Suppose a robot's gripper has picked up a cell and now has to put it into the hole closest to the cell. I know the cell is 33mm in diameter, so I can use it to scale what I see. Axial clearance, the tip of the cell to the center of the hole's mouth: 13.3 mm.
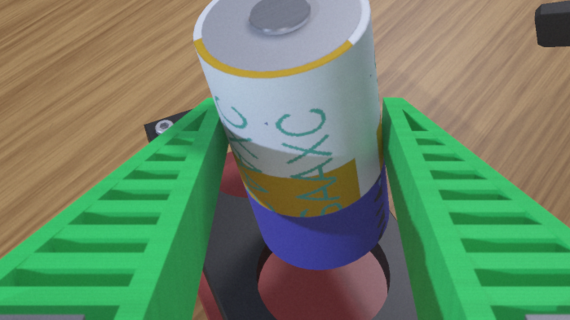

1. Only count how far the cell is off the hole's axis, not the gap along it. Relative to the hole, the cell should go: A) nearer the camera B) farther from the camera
A
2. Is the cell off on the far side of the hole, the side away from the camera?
Yes
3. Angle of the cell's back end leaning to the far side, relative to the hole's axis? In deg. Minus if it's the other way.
0
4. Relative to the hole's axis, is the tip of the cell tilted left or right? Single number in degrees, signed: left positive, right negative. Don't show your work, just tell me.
-9
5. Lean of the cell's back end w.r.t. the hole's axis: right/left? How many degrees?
9° left
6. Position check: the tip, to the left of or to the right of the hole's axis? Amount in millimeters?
0 mm
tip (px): (323, 212)
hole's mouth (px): (323, 271)
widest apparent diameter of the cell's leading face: 131 px
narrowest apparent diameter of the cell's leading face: 107 px
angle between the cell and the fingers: 70°
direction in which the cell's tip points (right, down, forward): [0.15, 0.72, 0.68]
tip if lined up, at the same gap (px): (324, 243)
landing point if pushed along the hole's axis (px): (322, 241)
